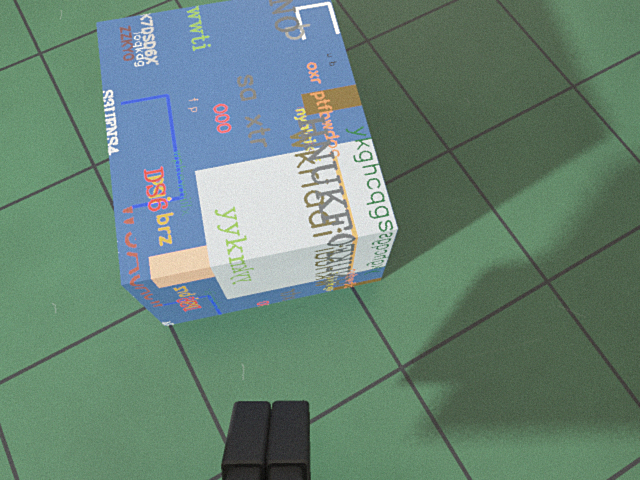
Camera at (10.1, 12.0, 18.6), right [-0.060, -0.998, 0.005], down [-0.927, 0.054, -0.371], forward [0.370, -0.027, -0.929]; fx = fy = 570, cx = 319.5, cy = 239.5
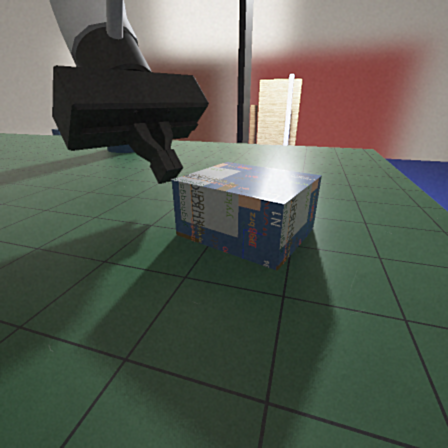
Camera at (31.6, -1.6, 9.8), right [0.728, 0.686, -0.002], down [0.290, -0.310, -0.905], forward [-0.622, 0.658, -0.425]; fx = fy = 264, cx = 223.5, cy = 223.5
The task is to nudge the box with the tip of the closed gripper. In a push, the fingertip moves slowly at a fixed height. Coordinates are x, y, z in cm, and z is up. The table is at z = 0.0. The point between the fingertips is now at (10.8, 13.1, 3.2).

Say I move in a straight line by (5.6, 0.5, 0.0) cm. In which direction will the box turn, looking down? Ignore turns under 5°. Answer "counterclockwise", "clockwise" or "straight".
straight

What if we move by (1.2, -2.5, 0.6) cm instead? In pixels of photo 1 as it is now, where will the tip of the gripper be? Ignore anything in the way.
(367, 382)

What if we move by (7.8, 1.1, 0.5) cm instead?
(227, 164)

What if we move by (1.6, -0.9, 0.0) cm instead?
(305, 373)
